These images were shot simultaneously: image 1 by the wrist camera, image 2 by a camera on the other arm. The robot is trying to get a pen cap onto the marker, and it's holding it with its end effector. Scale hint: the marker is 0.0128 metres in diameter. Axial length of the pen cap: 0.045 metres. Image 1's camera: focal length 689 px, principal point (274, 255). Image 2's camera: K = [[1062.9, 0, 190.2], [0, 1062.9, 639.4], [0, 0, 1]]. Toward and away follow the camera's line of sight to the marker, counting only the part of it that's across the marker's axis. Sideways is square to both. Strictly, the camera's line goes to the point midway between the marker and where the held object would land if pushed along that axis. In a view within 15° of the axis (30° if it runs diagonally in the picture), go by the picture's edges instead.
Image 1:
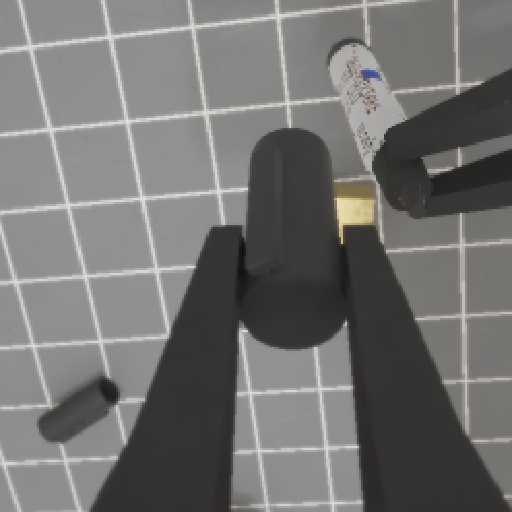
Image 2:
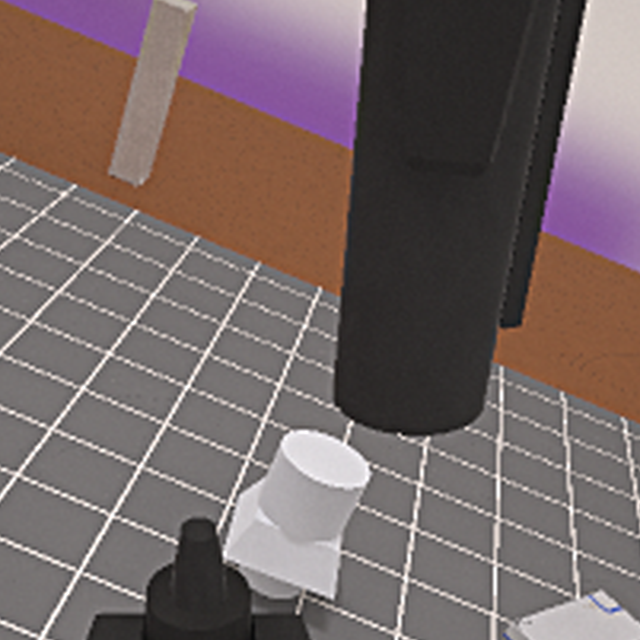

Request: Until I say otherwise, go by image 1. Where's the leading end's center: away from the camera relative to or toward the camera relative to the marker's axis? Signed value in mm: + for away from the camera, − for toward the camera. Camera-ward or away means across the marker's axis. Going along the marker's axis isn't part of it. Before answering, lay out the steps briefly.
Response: Image 1: leading end at (290, 163), marker at (418, 211)
Image 2: leading end at (407, 400), marker at (199, 528)
Let g be the gap along the axis, d the offset away from image 1's camera, and s the offset to the right in image 1
s ≈ -22.9 mm
In image 1 it looks -20.4 mm out along the axis: 0.6 g + 0.79 d + 0.09 s = -20.4
In image 2 it looks 15.1 mm out along the axis: 0.77 g + 0.01 d - 0.64 s = 15.1
Solving: g = 0.9 mm, d = -23.9 mm
So: -23.9

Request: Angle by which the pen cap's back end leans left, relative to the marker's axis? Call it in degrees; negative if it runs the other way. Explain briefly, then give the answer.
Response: Leading end at (290, 163)
30 mm back along its center line: (292, 252)
If it were straight, that would be at (308, 246)
The difference has a component of 17.0 px left
At about 5.58 px/mm, that's 17.0 / 5.58 = 3.0 mm
Its back end leans asin(3.0 / 30) = 6° that way, so its leading end points right
So: 6

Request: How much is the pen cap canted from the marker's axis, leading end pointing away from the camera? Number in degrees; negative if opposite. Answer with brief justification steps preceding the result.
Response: Leading end at (290, 163)
30 mm back along its center line: (292, 252)
If it were straight, that would be at (308, 246)
The difference has a component of 1.2 px away from the camera
At about 4.51 px/mm, that's 1.2 / 4.51 = 0.3 mm
Its back end leans asin(0.3 / 30) = 1° that way, so its leading end points toward the camera
So: -1
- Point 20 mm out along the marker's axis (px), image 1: (442, 264)
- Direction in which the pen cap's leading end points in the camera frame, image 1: [0.01, -0.63, 0.77]
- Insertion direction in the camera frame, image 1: [-0.08, -0.60, 0.80]
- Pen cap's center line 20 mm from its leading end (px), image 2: (430, 226)
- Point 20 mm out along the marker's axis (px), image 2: (200, 356)
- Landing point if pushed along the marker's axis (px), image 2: (405, 407)
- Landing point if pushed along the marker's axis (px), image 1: (290, 161)
